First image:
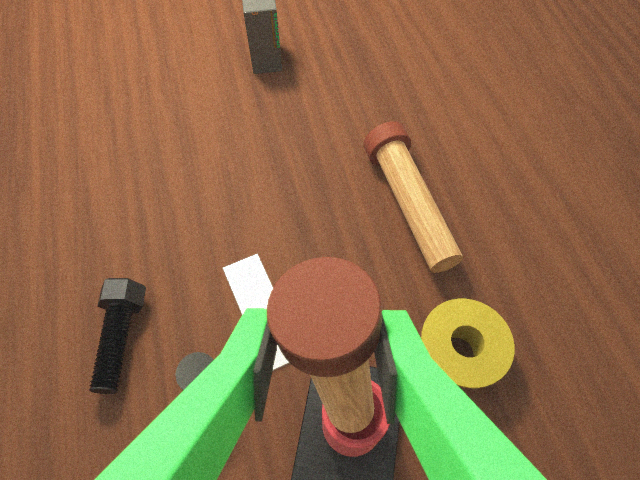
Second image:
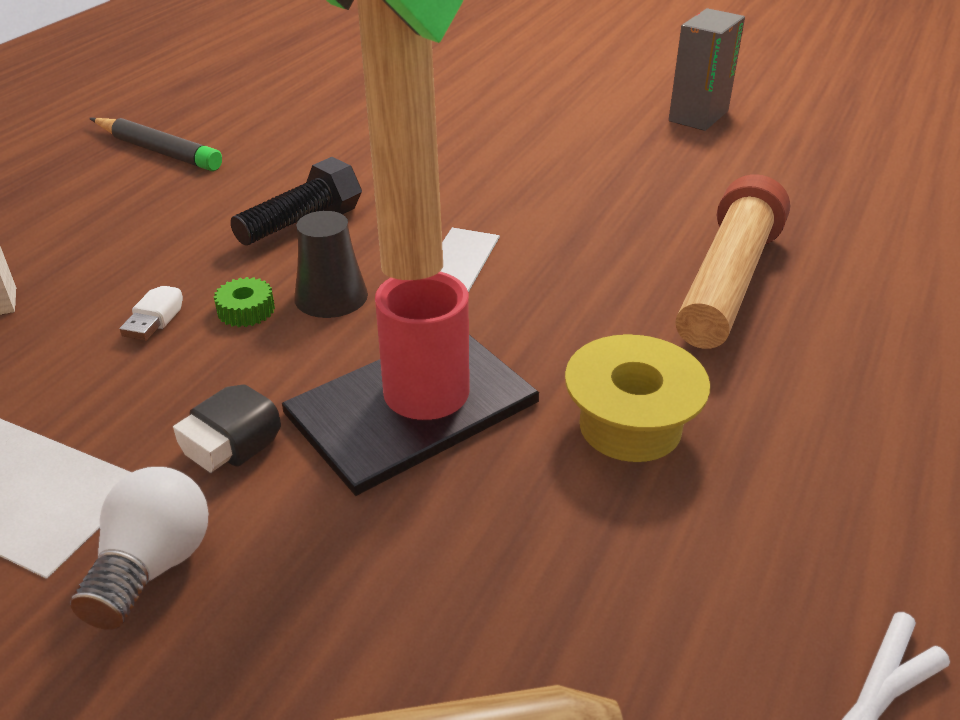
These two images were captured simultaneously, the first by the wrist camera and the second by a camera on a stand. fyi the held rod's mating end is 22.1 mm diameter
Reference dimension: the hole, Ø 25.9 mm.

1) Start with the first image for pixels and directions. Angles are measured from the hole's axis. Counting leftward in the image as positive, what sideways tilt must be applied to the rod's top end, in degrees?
-6.7°

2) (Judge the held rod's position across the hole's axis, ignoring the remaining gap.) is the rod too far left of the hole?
yes

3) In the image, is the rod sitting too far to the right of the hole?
No

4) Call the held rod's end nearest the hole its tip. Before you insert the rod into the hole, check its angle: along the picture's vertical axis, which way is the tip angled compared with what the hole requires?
Down

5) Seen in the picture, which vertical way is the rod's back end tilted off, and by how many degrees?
Up, 5.0°

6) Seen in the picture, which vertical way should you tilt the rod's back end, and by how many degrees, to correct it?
Down, 5.0°
